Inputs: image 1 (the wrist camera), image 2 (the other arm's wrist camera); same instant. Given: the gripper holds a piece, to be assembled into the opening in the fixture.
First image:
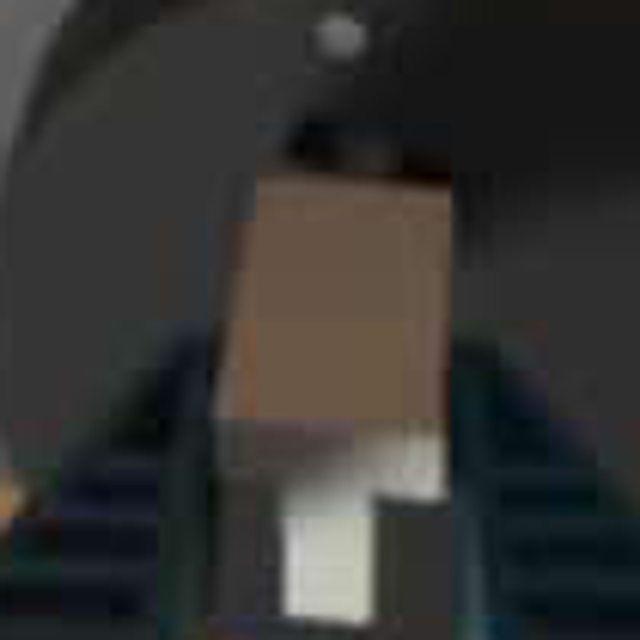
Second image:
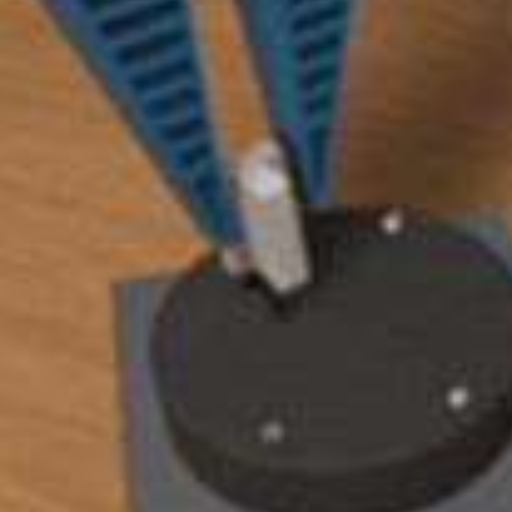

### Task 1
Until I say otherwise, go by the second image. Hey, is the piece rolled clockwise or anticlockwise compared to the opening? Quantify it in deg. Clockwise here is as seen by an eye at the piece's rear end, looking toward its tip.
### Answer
anticlockwise, 23 degrees

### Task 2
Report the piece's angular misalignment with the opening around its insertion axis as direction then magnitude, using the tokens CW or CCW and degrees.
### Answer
CCW 23

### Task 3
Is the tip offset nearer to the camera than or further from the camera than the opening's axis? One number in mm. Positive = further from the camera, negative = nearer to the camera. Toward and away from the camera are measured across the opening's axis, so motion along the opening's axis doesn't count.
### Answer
+1.3
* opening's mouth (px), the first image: (351, 216)
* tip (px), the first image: (354, 267)
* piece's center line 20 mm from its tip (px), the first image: (337, 423)
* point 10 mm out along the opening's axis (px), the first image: (349, 285)
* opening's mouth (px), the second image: (280, 294)
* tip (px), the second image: (275, 265)
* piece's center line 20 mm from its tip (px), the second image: (262, 207)
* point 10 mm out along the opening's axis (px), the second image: (276, 265)
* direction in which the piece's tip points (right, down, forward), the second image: [0.18, 0.82, 0.55]
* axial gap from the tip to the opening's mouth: 8.9 mm
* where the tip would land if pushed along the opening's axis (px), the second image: (279, 291)
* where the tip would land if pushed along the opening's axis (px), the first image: (356, 207)
